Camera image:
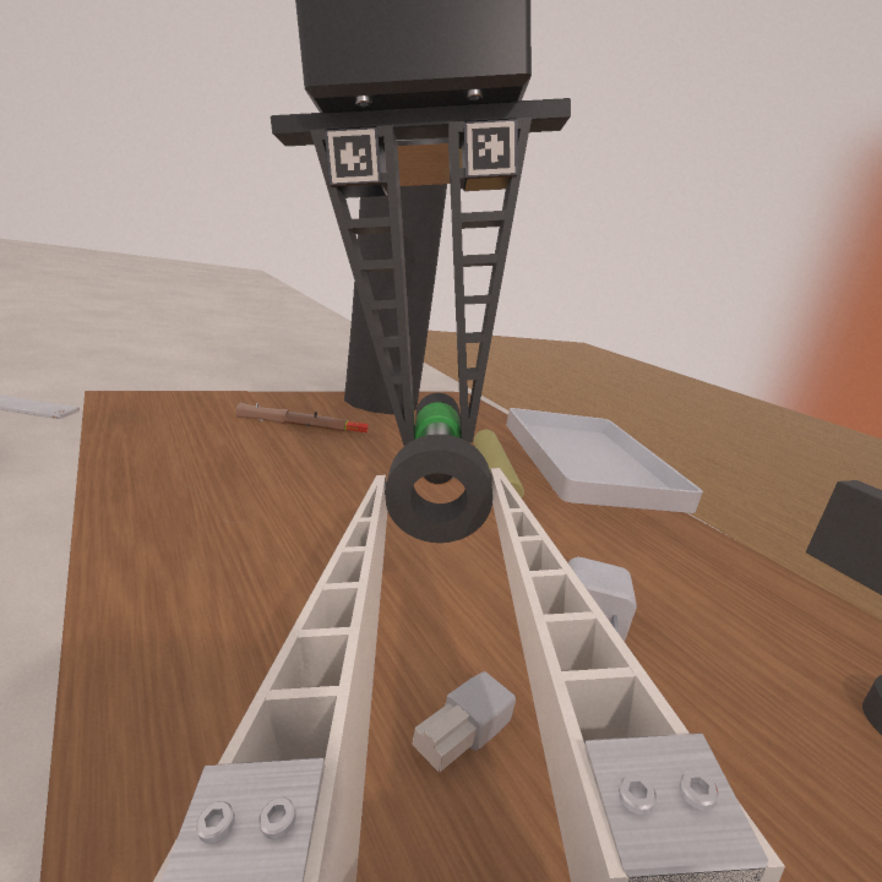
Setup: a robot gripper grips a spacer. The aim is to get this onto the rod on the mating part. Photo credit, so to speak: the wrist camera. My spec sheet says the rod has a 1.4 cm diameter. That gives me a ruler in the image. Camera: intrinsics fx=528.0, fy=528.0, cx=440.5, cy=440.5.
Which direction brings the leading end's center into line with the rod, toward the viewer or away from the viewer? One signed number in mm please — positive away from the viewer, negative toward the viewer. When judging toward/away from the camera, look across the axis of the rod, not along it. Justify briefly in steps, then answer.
Leading end at (439, 480), rod at (438, 468)
Gap along the axis ≈ 5.5 mm
Pushed straight on, it lands at (439, 472)
Its miss has a component of 3.5 px away from the viewer
Scale that way ≈ 2.57 px/mm
Offset = 3.5 / 2.57 = 1.4 mm
=> -1.4
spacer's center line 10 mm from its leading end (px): (438, 495)
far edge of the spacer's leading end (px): (440, 522)
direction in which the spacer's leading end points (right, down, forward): [0.03, -0.43, 0.90]
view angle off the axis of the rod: 28 degrees
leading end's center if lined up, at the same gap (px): (438, 476)
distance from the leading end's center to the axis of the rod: 1.5 mm
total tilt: 2 degrees
